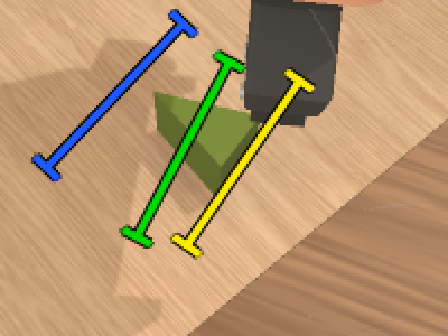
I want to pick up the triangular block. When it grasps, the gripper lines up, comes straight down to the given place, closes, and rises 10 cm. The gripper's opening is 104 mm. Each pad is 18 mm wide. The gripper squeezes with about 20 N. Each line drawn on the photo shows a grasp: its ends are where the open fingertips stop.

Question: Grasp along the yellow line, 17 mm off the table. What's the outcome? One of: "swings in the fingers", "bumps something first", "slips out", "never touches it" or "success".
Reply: success
